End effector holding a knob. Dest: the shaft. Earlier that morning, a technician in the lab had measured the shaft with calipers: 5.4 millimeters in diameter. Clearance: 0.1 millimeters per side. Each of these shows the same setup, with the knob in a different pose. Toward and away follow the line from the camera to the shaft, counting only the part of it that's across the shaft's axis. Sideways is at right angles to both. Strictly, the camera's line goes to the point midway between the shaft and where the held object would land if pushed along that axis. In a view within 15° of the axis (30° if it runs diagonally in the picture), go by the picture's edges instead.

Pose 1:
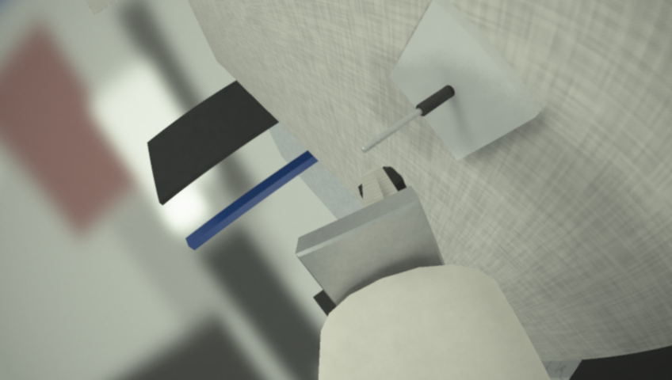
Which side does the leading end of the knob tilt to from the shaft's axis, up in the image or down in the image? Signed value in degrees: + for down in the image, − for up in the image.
-1

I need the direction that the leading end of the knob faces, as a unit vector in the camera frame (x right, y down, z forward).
[0.78, -0.59, 0.22]

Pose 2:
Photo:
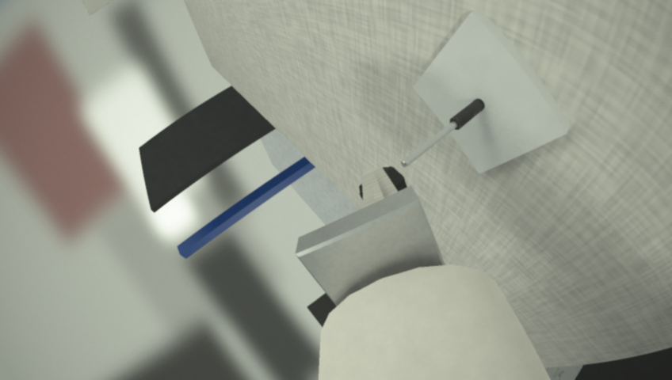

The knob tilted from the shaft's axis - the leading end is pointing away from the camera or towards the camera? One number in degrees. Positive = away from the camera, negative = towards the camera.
5

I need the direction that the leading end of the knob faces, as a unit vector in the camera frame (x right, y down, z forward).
[0.75, -0.55, 0.36]

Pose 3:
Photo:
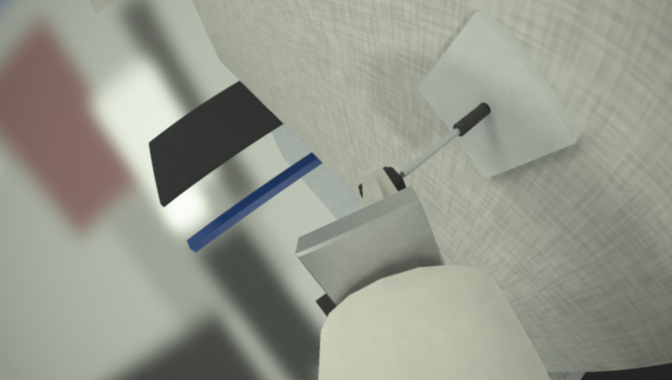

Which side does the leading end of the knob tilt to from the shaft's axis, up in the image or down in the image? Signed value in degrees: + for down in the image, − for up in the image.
0

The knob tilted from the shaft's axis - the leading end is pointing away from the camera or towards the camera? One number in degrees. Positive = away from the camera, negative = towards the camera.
0

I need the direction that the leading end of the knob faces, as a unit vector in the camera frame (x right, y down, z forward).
[0.79, -0.57, 0.22]

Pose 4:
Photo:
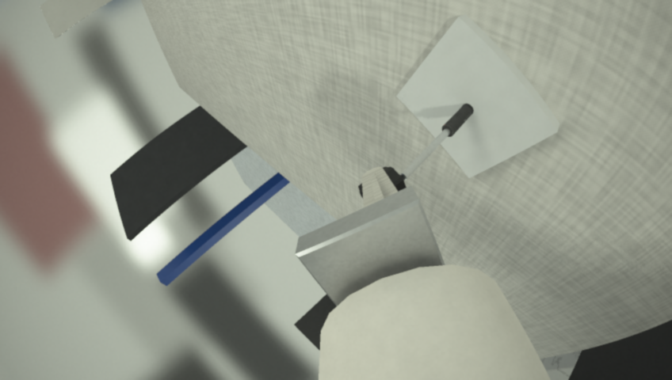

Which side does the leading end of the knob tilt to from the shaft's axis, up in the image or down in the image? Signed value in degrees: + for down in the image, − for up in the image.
7

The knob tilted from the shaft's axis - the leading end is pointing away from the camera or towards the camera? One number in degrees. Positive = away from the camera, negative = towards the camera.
-8

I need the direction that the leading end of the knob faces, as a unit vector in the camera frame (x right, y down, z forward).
[0.79, -0.57, 0.22]

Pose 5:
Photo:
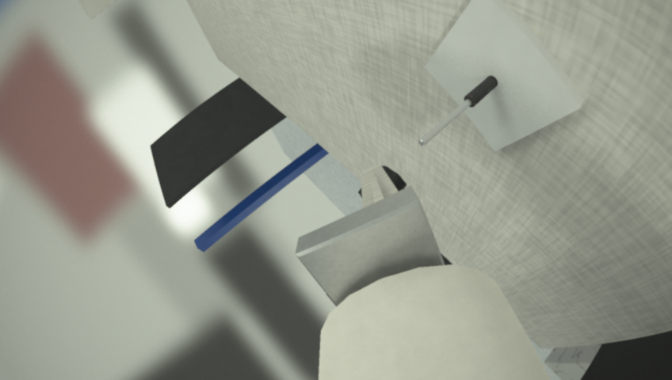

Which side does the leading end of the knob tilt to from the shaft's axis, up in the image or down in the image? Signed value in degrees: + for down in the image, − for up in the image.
-12

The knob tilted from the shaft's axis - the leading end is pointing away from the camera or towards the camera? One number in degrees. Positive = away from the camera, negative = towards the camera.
-6

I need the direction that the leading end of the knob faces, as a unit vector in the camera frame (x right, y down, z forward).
[0.63, -0.77, 0.11]
